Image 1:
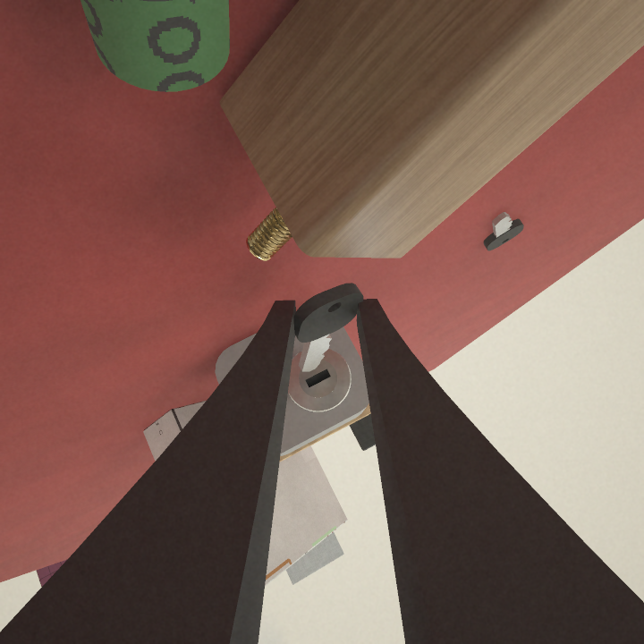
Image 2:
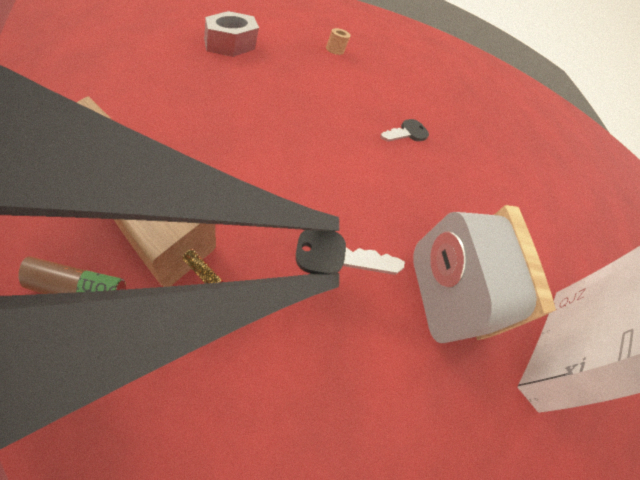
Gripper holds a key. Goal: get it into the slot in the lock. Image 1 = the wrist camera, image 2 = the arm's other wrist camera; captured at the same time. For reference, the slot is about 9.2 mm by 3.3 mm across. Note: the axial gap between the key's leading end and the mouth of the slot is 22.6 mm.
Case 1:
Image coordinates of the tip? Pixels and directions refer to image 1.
[310, 367]
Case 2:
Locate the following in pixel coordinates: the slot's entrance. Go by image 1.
[318, 378]
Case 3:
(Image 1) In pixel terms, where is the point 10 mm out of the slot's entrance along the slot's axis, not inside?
[317, 373]
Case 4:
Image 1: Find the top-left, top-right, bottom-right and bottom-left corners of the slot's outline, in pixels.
[305, 380], [326, 368], [330, 376], [309, 387]
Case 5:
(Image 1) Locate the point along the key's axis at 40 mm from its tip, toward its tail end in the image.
[331, 302]
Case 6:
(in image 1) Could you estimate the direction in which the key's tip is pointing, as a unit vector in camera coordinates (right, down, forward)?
[-0.16, 0.50, 0.85]
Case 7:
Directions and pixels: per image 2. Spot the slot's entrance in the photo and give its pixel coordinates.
[446, 259]
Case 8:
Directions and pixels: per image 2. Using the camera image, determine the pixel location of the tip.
[403, 265]
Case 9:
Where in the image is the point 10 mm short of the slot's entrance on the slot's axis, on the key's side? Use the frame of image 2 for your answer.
[428, 260]
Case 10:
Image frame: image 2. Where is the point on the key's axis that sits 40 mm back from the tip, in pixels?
[306, 248]
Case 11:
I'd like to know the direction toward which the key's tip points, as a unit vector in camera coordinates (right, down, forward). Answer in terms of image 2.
[0.98, 0.17, 0.04]
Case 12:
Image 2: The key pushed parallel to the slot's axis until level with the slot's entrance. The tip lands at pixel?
[445, 264]
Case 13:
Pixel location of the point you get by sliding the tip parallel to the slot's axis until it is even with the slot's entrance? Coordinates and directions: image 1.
[312, 378]
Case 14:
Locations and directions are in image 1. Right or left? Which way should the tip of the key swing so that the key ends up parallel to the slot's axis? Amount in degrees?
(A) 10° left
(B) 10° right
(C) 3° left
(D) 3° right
B
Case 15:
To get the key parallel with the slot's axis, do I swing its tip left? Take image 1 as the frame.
no
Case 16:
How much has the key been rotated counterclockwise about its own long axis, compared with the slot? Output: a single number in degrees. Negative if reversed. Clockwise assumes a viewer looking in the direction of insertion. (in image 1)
+1
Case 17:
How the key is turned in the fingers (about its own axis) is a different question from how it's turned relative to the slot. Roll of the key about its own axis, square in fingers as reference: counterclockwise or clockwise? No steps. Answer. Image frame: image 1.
counterclockwise
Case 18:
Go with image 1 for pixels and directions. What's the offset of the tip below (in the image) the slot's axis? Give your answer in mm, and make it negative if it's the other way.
0
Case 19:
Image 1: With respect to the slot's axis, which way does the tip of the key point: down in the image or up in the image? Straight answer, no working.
down
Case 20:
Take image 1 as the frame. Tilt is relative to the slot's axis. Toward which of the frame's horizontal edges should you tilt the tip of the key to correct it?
Toward the top edge
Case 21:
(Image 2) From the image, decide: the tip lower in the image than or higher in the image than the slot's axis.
lower
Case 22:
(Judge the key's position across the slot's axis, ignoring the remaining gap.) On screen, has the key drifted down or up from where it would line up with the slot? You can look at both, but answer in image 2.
Down
